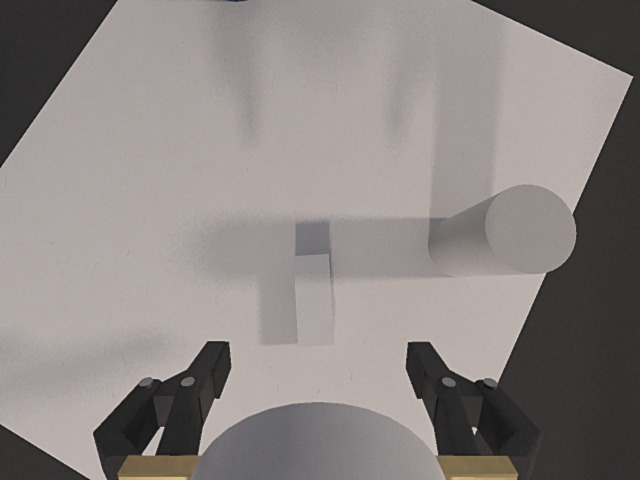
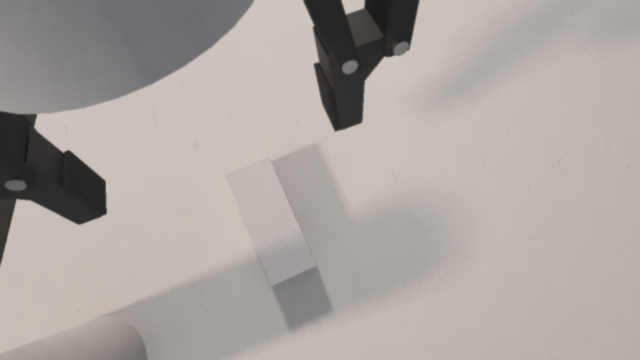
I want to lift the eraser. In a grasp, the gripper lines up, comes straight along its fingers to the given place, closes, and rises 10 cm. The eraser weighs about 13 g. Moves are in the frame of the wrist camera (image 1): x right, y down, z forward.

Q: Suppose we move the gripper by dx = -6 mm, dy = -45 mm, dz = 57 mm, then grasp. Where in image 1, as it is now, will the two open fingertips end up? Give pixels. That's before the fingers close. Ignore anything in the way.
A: [245, 250] and [372, 251]

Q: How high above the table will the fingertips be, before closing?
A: 19 mm

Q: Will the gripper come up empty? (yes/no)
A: yes

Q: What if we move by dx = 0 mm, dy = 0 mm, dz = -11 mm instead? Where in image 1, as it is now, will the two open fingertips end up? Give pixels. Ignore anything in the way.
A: [223, 363] and [413, 363]

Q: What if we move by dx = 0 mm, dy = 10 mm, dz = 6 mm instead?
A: [233, 371] and [402, 371]
